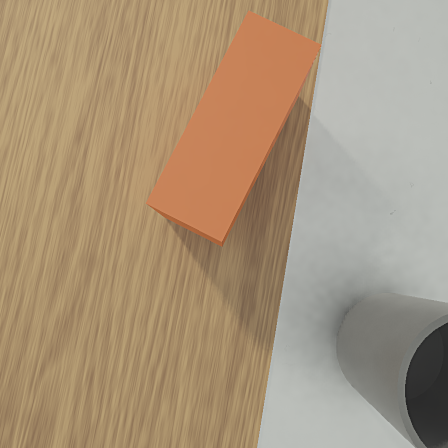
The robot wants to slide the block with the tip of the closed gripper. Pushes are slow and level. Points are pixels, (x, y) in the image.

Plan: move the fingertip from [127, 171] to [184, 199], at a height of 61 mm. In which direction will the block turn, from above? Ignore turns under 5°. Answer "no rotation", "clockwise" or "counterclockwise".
counterclockwise
